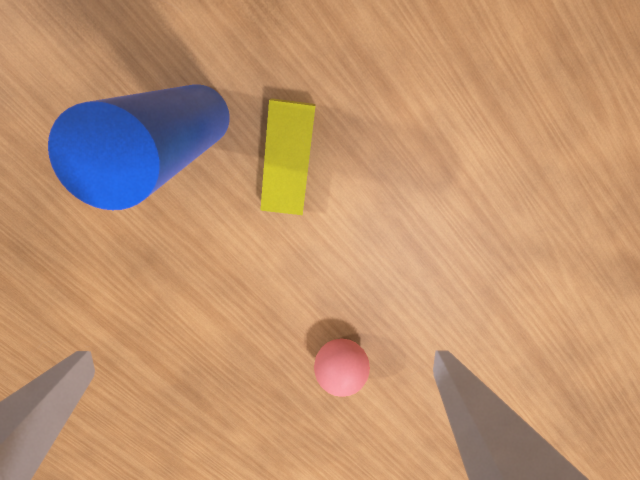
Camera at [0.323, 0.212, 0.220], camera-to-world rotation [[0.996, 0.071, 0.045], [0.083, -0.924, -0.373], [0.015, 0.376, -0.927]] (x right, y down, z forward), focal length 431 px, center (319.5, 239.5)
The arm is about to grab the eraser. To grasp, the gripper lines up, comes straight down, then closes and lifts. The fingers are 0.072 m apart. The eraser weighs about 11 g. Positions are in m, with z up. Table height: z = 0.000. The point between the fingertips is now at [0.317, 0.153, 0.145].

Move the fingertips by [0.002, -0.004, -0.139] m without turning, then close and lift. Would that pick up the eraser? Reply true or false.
true
